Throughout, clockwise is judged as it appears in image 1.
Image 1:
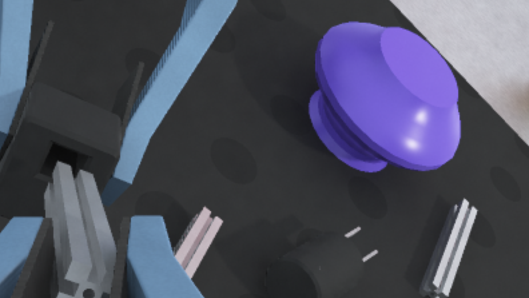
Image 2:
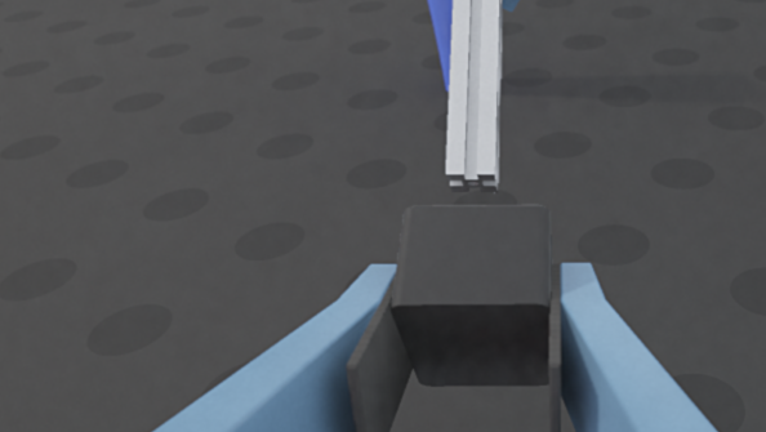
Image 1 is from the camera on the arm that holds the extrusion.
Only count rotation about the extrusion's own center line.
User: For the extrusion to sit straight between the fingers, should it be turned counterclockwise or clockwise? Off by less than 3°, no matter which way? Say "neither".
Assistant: Counterclockwise
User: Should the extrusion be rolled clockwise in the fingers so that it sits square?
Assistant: No
